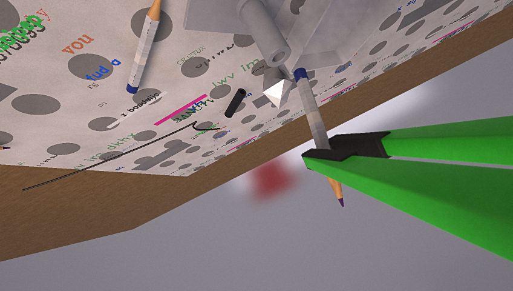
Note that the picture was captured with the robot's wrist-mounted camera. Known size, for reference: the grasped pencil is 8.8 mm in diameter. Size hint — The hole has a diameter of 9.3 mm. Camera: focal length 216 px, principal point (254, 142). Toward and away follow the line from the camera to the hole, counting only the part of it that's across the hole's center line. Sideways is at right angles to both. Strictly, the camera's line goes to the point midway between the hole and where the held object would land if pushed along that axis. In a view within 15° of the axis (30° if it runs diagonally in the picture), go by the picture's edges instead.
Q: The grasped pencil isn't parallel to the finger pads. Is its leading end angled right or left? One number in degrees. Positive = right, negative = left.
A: 19
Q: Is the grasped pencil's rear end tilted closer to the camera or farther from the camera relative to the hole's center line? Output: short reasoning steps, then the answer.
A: If it were straight, the grasped pencil would be seen about 63° from end-on
It's seen about 54° from end-on
Its rear end leans 63 - 54 = 9° closer to the camera, so its leading end points farther from the camera
So: Closer
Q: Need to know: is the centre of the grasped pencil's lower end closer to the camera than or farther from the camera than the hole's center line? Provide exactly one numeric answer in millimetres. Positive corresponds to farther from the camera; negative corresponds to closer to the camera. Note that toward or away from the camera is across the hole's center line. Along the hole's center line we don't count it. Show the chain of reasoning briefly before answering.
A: Leading end at (299, 71), hole at (279, 57)
Gap along the axis ≈ 13.4 mm
Pushed straight in, it lands at (290, 56)
Its miss has a component of 5.5 px farther from the camera
Scale that way ≈ 0.77 px/mm
Offset = 5.5 / 0.77 = 7.1 mm
So: 7.1
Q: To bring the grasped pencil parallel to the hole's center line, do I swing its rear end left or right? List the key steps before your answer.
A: Leading end at (299, 71)
50 mm back along its center line: (320, 135)
If it were straight, that would be at (335, 132)
The difference has a component of 15.1 px left
At about 1.69 px/mm, that's 15.1 / 1.69 = 8.9 mm
Its rear end leans asin(8.9 / 50) = 10° that way, so its leading end points right
So: Right
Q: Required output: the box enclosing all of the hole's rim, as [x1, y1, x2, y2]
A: [273, 52, 285, 62]
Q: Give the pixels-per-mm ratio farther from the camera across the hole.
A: 0.8
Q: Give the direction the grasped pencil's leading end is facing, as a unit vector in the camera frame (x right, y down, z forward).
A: [-0.18, -0.91, 0.37]
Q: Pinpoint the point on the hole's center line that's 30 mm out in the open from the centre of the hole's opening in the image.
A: (299, 92)
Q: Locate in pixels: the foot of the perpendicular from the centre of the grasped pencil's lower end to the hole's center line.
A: (287, 72)
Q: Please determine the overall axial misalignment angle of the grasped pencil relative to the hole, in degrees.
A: 14
